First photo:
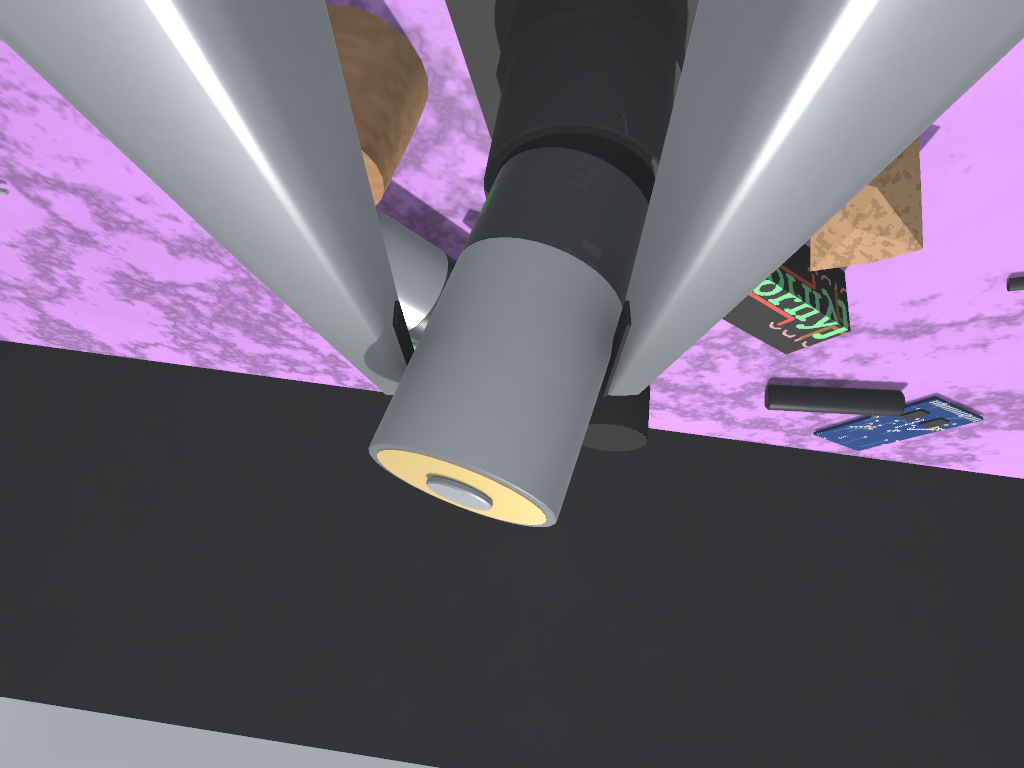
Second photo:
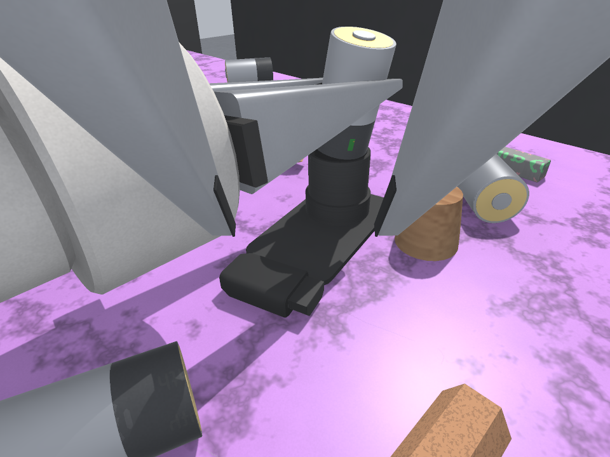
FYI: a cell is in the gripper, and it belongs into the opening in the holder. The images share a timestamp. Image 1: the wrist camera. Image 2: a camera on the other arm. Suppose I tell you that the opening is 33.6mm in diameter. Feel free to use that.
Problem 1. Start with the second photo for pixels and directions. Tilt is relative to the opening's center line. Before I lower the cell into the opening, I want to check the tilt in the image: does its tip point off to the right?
No
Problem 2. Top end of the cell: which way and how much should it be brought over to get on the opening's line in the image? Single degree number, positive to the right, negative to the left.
-9°
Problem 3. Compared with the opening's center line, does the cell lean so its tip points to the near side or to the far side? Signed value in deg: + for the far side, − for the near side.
7
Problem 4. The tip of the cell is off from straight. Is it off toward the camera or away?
away
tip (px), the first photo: [572, 210]
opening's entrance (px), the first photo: [574, 197]
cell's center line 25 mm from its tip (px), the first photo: [531, 311]
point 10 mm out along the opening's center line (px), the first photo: [569, 237]
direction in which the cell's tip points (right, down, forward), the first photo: [0.34, -0.86, 0.38]
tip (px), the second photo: [339, 144]
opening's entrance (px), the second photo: [339, 150]
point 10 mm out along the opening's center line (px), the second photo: [339, 134]
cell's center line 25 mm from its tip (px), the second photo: [348, 105]
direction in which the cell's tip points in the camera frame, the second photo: [-0.13, 0.73, 0.67]
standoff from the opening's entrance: 3.3 mm
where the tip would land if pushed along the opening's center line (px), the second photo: [339, 150]
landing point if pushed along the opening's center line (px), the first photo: [573, 198]
